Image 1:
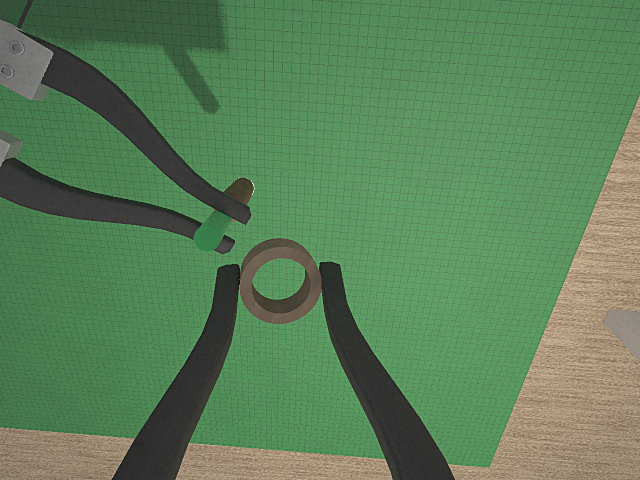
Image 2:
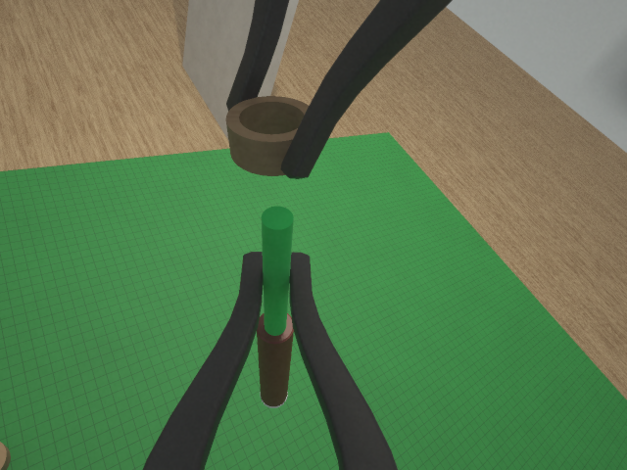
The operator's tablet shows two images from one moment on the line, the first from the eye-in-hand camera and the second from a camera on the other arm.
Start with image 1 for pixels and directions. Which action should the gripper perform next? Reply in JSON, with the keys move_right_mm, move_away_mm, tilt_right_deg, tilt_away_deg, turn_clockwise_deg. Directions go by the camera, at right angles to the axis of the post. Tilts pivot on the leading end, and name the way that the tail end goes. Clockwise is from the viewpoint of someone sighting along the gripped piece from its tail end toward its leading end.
{"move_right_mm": -26.0, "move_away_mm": -5.0, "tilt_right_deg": -5, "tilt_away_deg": 1, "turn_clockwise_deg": 0}
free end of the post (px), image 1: (206, 239)
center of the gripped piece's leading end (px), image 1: (278, 274)
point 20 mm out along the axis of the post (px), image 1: (194, 256)
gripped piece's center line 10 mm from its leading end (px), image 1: (281, 284)
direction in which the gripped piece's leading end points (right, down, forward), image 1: [-0.19, -0.25, 0.95]
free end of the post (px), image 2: (277, 217)
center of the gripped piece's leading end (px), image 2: (273, 151)
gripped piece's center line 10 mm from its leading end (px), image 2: (272, 121)
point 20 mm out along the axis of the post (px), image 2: (278, 156)
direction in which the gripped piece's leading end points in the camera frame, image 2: [-0.04, 0.70, 0.72]
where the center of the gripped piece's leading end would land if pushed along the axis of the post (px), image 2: (273, 154)
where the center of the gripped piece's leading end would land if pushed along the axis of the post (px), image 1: (278, 273)
